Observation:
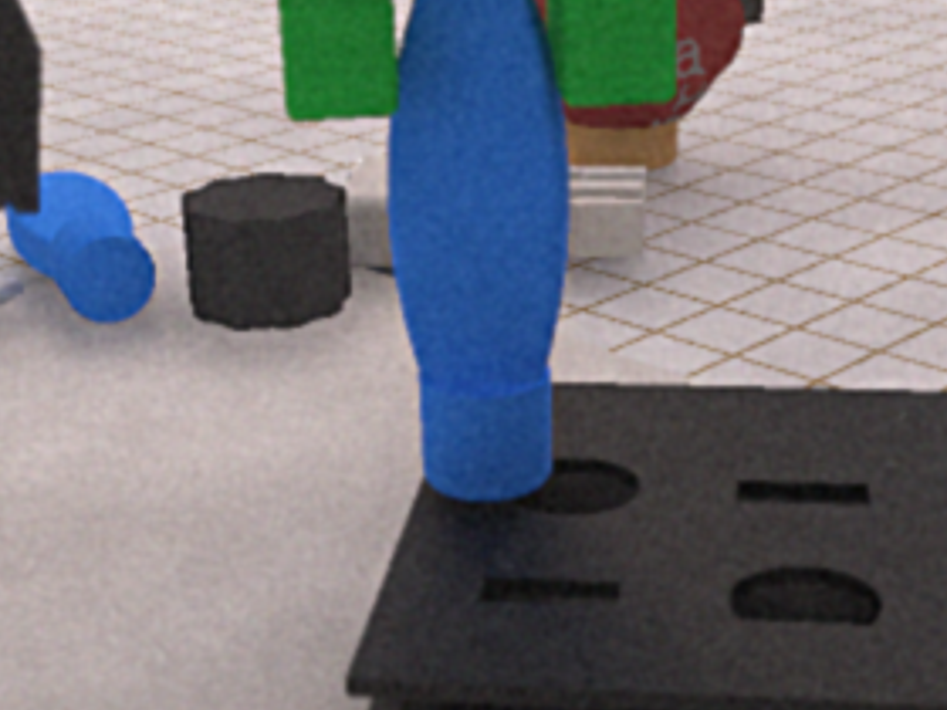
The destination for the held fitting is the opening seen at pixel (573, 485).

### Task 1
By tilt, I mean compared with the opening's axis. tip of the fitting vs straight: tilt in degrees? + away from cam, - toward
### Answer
+2°

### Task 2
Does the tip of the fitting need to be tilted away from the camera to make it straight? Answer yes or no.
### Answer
no

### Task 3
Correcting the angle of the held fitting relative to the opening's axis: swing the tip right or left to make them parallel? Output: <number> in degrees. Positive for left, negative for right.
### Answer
0

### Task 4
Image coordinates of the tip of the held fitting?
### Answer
[487, 471]

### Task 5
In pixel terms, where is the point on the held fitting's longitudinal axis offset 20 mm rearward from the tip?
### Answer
[481, 271]

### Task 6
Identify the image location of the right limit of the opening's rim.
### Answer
[640, 483]

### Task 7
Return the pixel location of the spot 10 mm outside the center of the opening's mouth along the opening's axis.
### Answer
[571, 386]

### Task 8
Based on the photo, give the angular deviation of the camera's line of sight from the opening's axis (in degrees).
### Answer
65

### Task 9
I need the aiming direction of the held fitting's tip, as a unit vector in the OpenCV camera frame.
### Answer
[0.03, 0.91, 0.41]

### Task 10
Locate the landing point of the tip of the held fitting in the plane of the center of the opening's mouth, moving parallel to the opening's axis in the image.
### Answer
[487, 484]

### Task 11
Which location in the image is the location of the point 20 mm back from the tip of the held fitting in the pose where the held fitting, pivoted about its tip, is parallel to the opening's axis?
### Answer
[480, 267]
